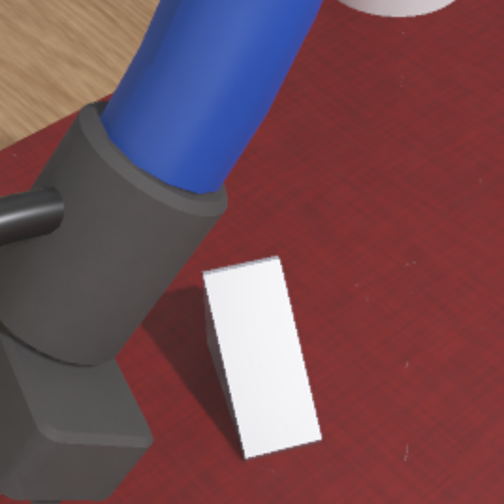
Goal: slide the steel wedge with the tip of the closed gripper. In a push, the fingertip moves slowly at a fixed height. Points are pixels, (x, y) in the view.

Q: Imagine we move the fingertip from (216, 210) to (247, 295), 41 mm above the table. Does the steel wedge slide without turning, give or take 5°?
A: Yes
